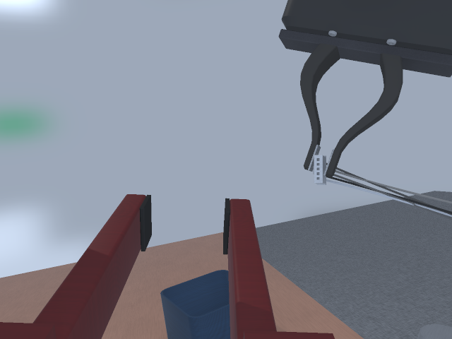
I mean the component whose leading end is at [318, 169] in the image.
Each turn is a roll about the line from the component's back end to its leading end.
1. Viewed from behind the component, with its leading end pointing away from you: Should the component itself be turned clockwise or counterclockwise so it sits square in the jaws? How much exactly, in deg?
19 degrees counterclockwise
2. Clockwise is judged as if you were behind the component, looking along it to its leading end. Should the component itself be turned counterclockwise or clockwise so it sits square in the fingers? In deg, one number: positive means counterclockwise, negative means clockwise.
19
